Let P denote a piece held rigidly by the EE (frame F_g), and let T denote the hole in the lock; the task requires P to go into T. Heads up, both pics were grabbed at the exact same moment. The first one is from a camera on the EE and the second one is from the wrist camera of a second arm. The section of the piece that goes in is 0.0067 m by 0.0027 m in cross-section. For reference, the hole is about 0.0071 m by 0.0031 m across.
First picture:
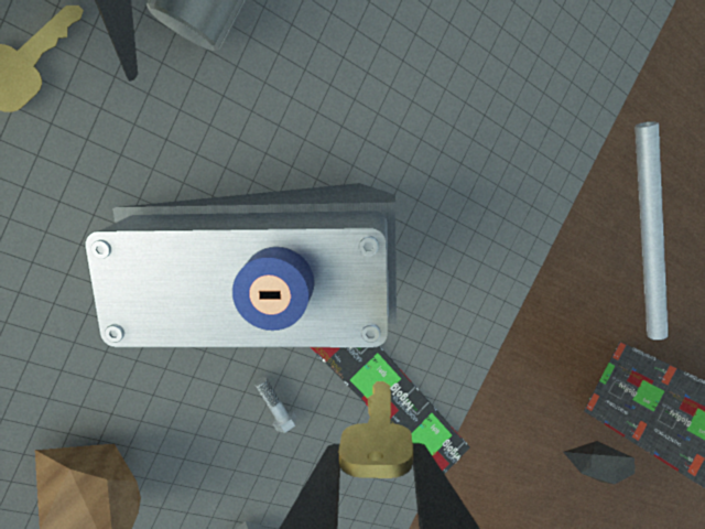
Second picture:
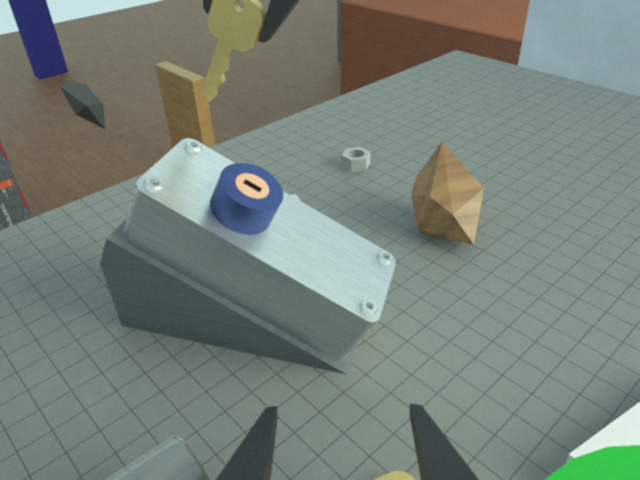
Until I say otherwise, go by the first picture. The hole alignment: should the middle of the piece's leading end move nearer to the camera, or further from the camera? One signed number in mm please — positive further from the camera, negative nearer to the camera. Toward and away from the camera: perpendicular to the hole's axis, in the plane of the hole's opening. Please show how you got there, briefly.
The first picture: tip at [380, 384], hole at [270, 295]
The second picture: tip at [209, 98], hole at [252, 185]
Let g be the gap along the axis, d the offset away from the first picture's camera, and s the offset to the right in the first picture
s ≈ 40.9 mm
In the first picture it looks 6.5 mm out along the axis: 0.39 g + 0.88 d - 0.26 s = 6.5
In the second picture it looks 23.7 mm out along the axis: 0.78 g + 0.56 d + 0.26 s = 23.7
Solving: g = 4.1 mm, d = 17.7 mm
=> -17.7
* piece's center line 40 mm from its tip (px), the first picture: [375, 461]
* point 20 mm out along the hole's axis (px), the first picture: [255, 319]
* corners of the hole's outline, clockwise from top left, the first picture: [258, 290], [280, 290], [281, 299], [259, 299]
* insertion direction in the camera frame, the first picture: [0.07, -0.29, 0.95]
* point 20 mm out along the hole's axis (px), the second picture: [272, 143]
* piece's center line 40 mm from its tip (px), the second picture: [241, 5]
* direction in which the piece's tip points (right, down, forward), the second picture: [-0.41, 0.64, 0.64]
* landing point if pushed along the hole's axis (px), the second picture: [206, 106]
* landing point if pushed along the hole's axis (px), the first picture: [380, 379]
